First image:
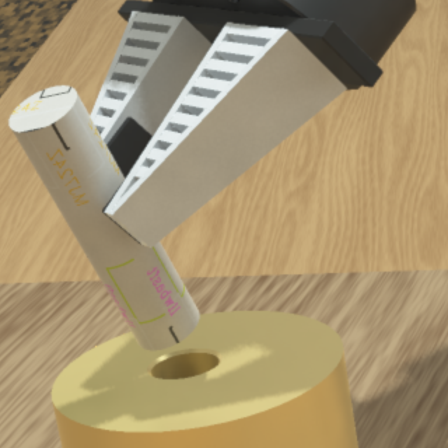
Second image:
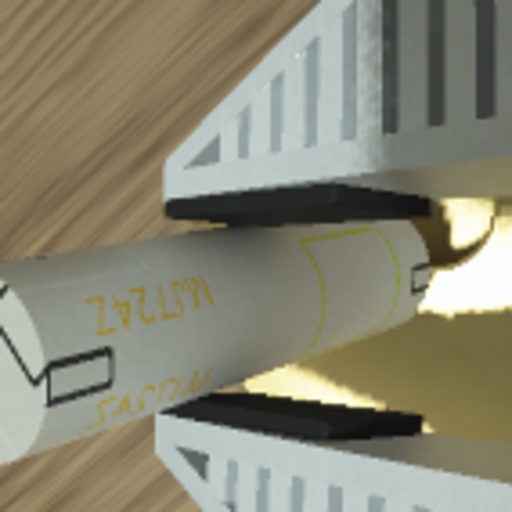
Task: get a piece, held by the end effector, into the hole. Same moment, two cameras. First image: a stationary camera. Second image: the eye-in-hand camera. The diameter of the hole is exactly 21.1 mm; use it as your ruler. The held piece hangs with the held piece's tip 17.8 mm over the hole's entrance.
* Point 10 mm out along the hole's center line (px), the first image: (179, 333)
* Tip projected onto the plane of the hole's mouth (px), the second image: (386, 266)
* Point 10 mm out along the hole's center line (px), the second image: (428, 205)
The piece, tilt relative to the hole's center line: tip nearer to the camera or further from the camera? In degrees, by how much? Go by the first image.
15 deg further
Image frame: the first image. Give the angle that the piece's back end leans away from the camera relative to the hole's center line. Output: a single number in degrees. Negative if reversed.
-15
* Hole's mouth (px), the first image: (184, 363)
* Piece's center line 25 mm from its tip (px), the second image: (290, 288)
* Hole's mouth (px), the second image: (432, 207)
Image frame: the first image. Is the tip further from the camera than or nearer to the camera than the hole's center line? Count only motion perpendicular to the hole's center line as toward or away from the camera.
Nearer
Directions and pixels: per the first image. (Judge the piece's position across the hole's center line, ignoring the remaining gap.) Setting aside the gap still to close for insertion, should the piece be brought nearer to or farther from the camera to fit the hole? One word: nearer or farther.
farther
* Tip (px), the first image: (168, 326)
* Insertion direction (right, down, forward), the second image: [0.32, -0.06, 0.95]
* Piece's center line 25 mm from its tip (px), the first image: (132, 264)
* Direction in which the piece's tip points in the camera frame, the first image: [0.34, 0.74, 0.59]
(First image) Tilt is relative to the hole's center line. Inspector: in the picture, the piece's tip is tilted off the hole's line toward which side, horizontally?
Right
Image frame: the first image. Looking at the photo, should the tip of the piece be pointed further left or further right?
It should be pointed further left.
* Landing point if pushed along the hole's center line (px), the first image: (178, 381)
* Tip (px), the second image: (373, 268)
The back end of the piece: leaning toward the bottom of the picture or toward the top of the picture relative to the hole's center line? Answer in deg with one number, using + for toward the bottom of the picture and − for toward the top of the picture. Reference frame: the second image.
+6
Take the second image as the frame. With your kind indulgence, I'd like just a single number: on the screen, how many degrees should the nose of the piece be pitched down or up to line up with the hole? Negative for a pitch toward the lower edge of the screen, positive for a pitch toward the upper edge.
-6°
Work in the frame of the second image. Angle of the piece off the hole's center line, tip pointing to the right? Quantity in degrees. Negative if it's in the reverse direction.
+21
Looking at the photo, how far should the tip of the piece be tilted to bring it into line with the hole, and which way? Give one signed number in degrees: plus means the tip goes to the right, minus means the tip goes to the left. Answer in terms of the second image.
-21°
